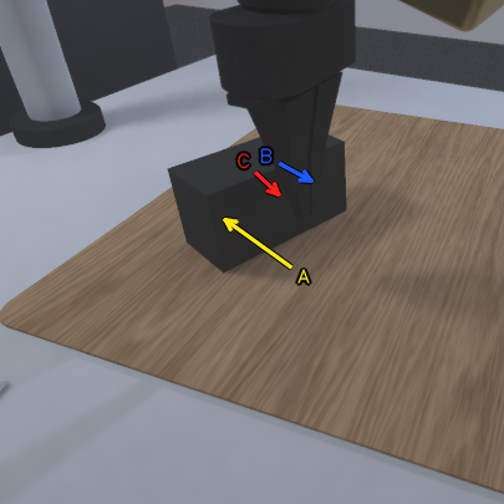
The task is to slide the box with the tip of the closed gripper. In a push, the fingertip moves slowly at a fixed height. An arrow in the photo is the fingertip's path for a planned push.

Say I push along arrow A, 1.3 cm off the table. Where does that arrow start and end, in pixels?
From [290, 266] to [225, 219]

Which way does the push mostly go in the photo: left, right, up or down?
left

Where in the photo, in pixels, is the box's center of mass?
[265, 191]

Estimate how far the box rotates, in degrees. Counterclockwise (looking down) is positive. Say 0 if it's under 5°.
-42
